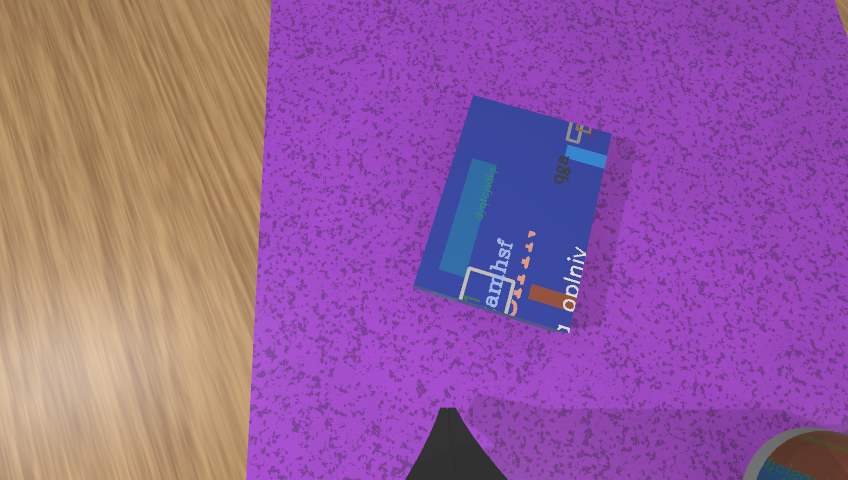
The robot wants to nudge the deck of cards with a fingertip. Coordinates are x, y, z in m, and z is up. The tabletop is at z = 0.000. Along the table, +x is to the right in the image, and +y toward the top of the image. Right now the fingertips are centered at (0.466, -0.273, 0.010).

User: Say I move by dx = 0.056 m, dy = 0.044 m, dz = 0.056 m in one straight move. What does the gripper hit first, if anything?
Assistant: Nothing

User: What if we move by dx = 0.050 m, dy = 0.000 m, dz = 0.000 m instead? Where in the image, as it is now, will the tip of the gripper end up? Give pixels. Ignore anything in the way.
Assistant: (586, 416)
